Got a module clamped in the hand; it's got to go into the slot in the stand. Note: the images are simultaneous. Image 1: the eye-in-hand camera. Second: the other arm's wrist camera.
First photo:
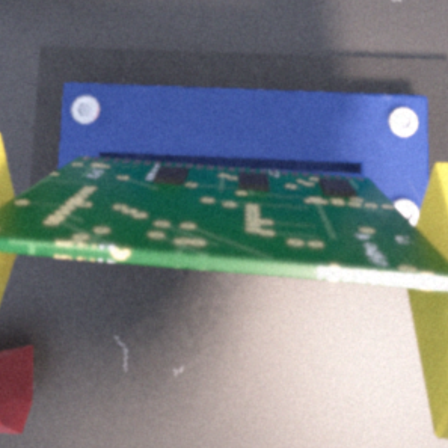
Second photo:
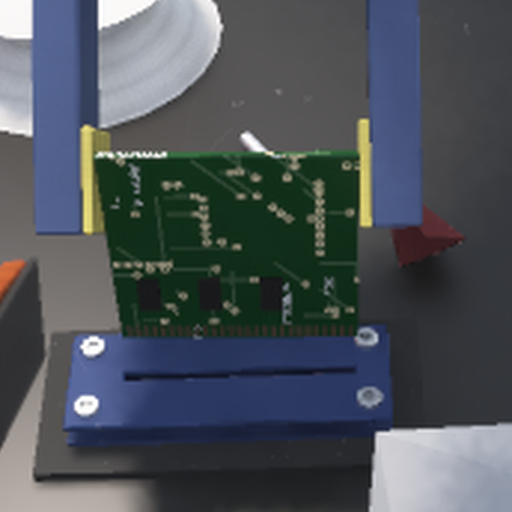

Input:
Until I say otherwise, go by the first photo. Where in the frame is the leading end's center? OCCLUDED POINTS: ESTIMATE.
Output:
(221, 170)
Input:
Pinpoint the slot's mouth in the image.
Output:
(228, 163)
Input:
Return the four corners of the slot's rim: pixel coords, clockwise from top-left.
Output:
(99, 152), (360, 163), (360, 174), (98, 162)
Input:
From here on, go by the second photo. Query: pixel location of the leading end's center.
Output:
(239, 335)
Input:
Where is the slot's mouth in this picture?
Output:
(239, 371)
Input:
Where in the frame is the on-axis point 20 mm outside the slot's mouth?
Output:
(232, 317)
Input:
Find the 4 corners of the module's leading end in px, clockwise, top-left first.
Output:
(126, 333), (354, 332), (354, 337), (125, 338)
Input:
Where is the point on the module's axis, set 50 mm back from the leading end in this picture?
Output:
(227, 172)
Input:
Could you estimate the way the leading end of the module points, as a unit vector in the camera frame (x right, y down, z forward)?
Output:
[0.01, 0.69, 0.72]
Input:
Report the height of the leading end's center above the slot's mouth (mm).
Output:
13.9 mm
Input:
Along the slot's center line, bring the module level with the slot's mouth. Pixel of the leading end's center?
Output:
(244, 373)
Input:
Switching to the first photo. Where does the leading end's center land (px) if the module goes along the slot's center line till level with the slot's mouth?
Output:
(222, 160)
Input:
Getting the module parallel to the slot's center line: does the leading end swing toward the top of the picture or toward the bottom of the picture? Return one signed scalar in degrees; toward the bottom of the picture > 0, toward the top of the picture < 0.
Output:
2
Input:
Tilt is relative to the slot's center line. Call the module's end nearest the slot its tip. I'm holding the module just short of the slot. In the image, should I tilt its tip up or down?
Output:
Down
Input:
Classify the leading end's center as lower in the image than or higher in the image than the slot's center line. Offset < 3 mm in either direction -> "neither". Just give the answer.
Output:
neither
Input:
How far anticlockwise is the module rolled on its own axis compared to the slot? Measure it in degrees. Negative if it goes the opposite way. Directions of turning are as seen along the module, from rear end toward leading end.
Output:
-2
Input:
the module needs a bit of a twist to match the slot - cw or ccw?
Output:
ccw
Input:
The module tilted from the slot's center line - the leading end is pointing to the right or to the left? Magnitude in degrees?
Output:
Right, 1°
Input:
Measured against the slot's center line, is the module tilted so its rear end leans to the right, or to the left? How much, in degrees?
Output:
Left, 1°
